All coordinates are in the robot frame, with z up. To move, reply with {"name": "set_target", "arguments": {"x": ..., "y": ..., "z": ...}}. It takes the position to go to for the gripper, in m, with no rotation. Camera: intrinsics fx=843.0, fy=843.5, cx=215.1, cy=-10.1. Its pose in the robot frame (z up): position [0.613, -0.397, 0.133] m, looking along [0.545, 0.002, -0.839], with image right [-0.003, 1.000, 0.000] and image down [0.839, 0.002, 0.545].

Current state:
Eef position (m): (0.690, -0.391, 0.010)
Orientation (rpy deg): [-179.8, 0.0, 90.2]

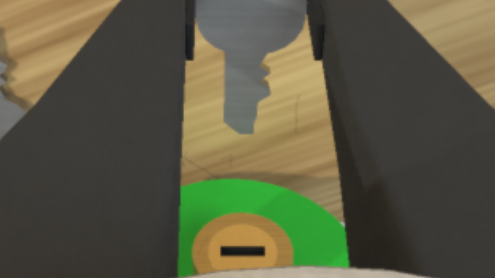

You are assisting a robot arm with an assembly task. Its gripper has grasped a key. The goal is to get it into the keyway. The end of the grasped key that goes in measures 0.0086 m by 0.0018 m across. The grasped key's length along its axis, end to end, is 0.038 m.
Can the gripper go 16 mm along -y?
{"name": "set_target", "arguments": {"x": 0.690, "y": -0.407, "z": 0.010}}
